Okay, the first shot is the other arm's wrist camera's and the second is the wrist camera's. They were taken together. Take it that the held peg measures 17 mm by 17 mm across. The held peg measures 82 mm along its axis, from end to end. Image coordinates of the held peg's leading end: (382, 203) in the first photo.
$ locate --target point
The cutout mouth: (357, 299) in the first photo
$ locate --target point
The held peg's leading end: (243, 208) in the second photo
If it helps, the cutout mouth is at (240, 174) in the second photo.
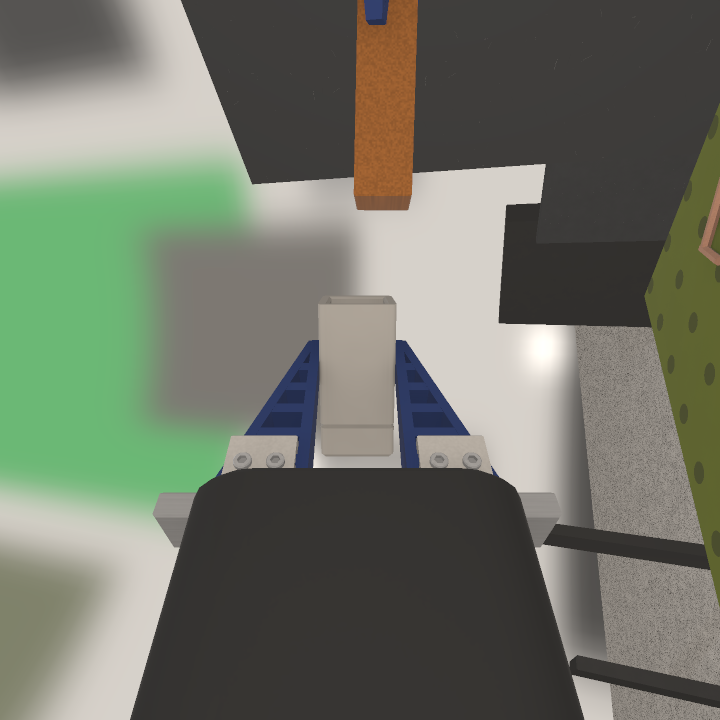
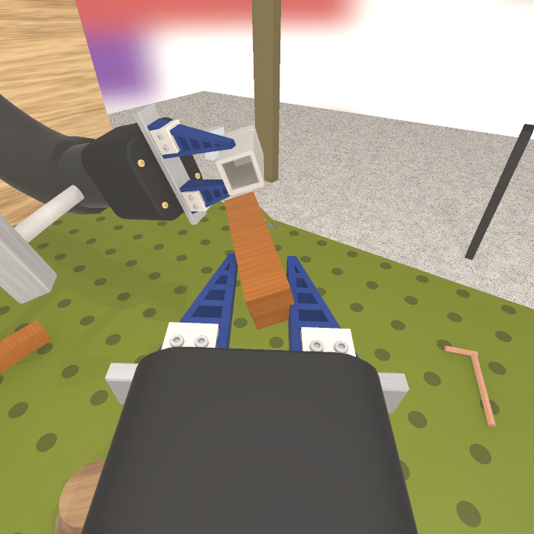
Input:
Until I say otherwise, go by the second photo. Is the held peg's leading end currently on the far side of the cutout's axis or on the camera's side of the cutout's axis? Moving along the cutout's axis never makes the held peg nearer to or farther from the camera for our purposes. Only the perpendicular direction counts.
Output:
far side
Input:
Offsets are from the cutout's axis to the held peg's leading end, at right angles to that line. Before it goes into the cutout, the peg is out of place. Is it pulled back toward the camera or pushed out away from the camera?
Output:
Pushed out
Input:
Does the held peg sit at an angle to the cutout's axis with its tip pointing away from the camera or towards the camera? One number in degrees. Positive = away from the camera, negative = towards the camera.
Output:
+3
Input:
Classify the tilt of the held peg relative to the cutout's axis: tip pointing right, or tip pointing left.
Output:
left
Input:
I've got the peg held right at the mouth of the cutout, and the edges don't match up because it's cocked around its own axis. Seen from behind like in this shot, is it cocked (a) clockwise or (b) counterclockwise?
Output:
a
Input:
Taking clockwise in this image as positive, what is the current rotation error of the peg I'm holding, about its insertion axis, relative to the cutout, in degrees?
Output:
+3°
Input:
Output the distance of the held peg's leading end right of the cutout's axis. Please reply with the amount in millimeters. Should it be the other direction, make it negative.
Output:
+3.2
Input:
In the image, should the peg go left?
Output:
Yes
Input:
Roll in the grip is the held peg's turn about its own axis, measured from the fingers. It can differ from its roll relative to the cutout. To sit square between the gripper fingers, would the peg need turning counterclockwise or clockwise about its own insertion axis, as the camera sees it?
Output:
Clockwise
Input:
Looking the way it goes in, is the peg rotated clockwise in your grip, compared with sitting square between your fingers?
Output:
No
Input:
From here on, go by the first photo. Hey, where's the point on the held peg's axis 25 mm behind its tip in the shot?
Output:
(384, 119)
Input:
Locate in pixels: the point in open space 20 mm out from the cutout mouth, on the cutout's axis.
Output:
(357, 236)
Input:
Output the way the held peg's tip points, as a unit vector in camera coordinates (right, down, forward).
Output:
[-0.02, 1.00, 0.09]
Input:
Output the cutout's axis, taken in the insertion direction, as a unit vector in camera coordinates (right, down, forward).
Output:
[0.00, 0.97, 0.26]
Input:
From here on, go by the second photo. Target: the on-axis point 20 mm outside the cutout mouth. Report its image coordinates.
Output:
(239, 188)
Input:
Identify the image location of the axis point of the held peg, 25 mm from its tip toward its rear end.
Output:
(249, 231)
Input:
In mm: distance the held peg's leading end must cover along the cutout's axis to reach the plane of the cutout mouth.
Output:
29.8 mm
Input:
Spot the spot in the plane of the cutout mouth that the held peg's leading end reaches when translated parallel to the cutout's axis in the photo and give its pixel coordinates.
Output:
(244, 185)
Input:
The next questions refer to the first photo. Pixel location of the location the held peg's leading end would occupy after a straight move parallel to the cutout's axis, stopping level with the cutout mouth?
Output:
(381, 299)
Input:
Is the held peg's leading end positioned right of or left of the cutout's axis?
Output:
right
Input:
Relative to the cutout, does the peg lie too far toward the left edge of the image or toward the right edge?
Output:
It lies too far toward the right edge.
